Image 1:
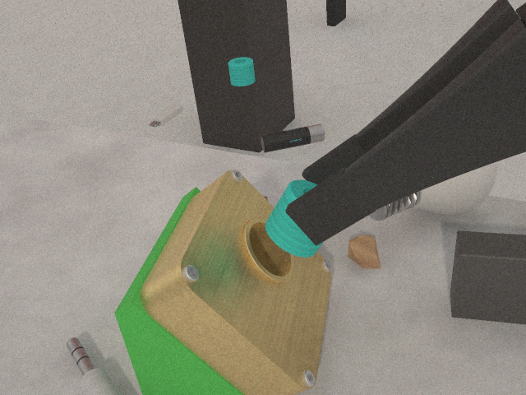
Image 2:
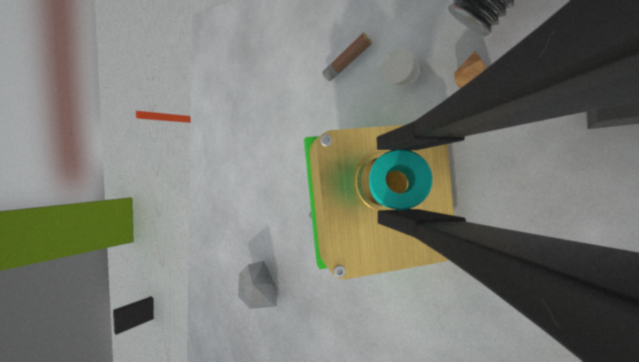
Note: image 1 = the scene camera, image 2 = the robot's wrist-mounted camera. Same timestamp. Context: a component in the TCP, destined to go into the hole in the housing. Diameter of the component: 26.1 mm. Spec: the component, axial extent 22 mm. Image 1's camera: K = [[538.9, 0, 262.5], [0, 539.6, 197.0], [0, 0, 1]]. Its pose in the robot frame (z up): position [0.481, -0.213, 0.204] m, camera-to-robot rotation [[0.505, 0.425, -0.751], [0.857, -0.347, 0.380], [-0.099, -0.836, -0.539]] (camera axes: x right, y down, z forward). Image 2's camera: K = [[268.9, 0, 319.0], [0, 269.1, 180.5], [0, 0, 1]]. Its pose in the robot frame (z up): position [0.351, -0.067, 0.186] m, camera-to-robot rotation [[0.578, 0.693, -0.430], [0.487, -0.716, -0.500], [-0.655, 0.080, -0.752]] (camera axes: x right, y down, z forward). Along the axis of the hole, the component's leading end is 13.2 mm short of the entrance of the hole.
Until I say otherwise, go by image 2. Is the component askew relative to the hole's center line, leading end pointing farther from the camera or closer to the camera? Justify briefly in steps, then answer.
Leading end at (395,183)
20 mm back along its center line: (399,179)
If it were straight, that would be at (417,183)
The difference has a component of 15.5 px closer to the camera
At about 2.13 px/mm, that's 15.5 / 2.13 = 7.3 mm
Its rear end leans asin(7.3 / 20) = 21° that way, so its leading end points farther from the camera
Answer: farther
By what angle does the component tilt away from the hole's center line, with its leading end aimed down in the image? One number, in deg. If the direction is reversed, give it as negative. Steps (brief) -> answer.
Leading end at (395,183)
20 mm back along its center line: (399,179)
If it were straight, that would be at (417,183)
The difference has a component of 3.7 px up in the image
At about 2.32 px/mm, that's 3.7 / 2.32 = 1.6 mm
Its rear end leans asin(1.6 / 20) = 5° that way, so its leading end points down in the image
Answer: 5
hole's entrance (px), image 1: (270,248)
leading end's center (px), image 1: (291,236)
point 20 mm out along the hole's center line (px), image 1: (303,228)
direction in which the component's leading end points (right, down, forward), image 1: [-0.44, 0.76, 0.48]
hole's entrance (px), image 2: (384,181)
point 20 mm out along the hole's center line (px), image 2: (402,181)
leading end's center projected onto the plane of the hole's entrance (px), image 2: (384,182)
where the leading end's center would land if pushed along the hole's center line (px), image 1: (270,249)
